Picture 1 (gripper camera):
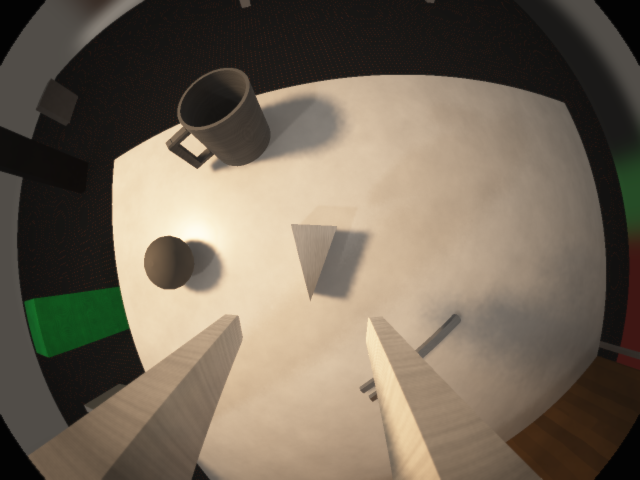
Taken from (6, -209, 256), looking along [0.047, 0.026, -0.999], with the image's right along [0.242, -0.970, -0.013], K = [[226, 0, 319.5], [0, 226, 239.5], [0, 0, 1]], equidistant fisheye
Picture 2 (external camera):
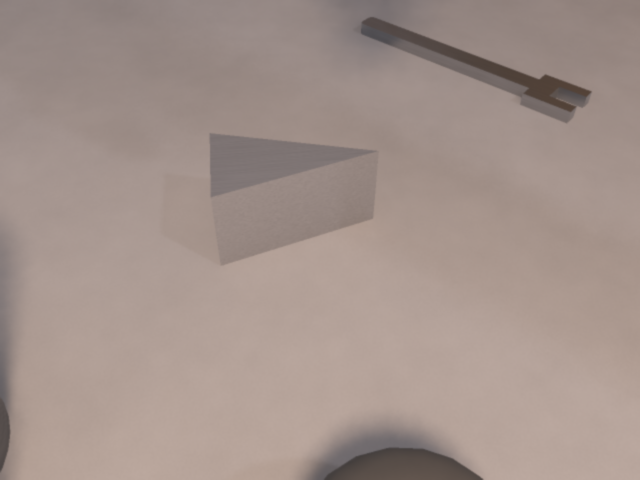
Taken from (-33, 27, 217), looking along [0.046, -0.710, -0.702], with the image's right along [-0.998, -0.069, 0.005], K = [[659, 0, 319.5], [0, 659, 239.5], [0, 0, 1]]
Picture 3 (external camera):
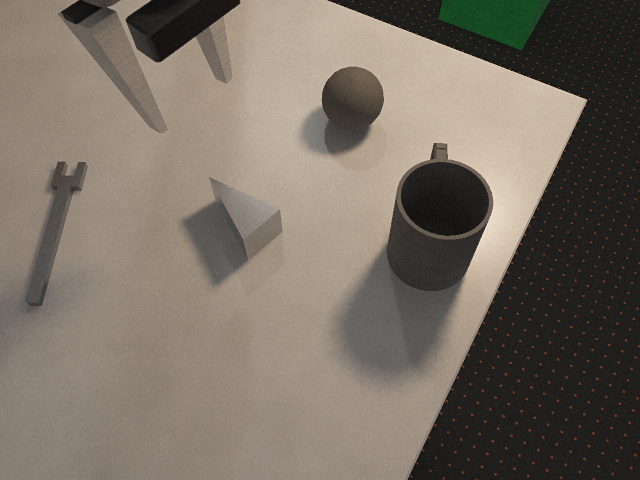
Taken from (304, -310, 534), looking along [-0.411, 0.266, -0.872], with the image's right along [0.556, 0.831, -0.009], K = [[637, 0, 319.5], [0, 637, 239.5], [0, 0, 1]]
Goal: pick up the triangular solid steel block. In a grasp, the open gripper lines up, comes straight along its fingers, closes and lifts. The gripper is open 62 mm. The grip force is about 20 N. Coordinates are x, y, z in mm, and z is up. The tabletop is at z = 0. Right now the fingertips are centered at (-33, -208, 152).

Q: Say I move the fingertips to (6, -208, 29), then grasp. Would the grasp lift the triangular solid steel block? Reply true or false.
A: true
